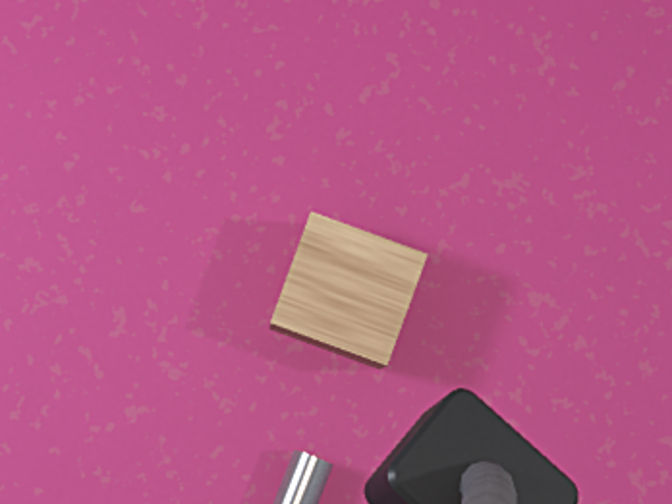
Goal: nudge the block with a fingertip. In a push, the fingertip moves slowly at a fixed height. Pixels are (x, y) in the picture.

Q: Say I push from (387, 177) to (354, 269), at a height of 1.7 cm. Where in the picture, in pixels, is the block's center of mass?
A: (346, 292)

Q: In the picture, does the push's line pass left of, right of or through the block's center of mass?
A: Through it

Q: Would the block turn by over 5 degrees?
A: No.
